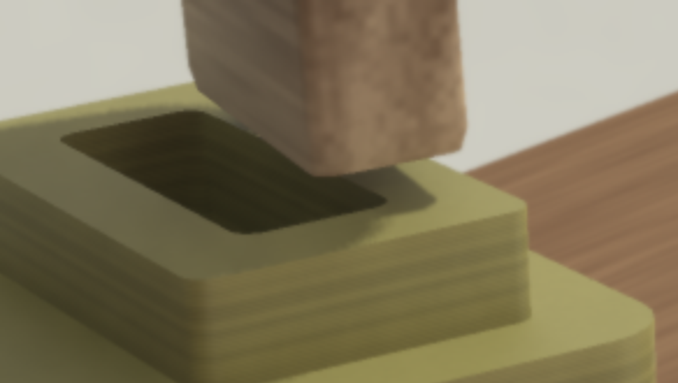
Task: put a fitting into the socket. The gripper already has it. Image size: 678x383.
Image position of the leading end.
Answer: [324, 117]
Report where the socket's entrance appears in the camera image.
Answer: [217, 168]
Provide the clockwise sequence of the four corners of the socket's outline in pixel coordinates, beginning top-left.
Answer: [52, 137], [196, 107], [396, 203], [240, 237]
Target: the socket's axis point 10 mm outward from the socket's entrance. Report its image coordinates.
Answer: [206, 26]
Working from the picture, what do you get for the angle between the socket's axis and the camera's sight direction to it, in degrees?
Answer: 74 deg
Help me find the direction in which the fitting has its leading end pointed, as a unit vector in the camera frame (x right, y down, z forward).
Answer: [0.11, 0.92, 0.39]
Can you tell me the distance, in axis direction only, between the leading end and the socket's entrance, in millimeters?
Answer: 3 mm
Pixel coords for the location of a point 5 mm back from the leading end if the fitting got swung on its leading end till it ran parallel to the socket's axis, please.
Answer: [319, 45]
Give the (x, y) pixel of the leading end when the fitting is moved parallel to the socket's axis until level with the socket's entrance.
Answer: [327, 156]
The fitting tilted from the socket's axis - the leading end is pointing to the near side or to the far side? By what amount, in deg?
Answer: 0 deg
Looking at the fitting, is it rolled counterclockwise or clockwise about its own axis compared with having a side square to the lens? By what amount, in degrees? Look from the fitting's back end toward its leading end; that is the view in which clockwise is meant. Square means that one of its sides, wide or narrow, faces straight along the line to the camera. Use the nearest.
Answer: Counterclockwise, 17 deg
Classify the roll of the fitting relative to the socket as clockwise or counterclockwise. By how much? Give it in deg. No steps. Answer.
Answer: Clockwise, 9 deg
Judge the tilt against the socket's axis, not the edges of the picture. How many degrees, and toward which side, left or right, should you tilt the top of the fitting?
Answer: 2 degrees, right
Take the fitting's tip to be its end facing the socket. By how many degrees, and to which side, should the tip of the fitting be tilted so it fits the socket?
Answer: 2° to the left
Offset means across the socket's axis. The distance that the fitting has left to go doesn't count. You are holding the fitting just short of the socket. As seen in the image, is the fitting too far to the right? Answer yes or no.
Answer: Yes
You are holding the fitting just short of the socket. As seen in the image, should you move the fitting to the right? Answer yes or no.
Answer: No
